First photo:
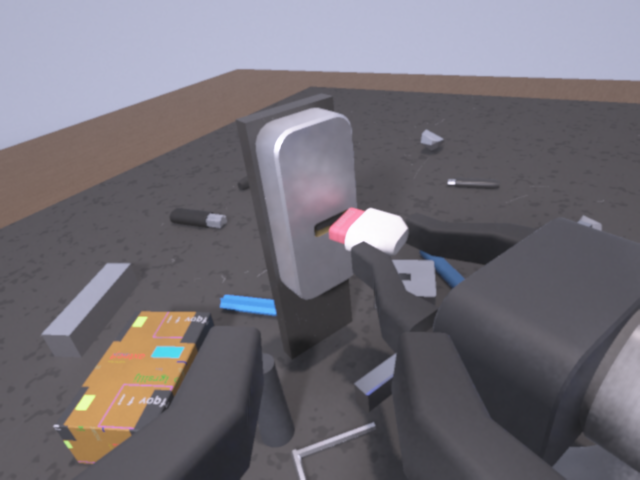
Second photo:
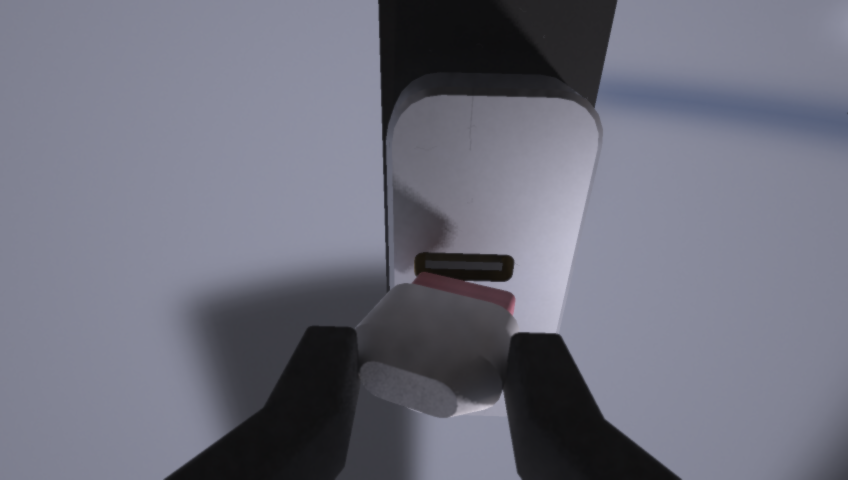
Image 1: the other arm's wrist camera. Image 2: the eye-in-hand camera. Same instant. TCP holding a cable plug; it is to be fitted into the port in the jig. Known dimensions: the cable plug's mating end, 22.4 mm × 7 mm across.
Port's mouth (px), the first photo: [332, 223]
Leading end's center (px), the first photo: [340, 223]
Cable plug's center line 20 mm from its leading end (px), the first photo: [378, 234]
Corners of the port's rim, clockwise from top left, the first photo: [313, 225], [349, 208], [350, 221], [315, 238]
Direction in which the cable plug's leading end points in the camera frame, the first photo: [-0.85, -0.29, 0.44]
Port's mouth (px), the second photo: [463, 267]
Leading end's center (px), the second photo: [464, 294]
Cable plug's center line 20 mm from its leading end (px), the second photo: [432, 347]
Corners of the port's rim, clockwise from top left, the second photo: [414, 251], [515, 254], [511, 282], [414, 279]
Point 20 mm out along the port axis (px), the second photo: [469, 325]
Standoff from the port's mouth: 6.7 mm
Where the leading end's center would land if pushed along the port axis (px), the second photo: [462, 276]
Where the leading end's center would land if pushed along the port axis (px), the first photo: [332, 218]

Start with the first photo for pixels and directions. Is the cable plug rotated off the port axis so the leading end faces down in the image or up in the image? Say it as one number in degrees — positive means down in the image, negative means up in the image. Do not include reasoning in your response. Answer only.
10.4

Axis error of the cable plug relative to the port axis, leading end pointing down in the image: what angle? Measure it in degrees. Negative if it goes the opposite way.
10.4

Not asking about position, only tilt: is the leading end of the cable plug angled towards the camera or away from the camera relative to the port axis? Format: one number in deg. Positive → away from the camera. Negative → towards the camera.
-18.8

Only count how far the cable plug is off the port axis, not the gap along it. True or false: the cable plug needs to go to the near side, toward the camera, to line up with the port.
False

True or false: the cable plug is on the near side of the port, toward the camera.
True

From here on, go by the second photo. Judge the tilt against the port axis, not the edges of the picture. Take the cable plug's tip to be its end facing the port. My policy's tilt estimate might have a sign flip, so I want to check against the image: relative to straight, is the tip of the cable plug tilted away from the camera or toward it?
The tip is tilted away from the camera.
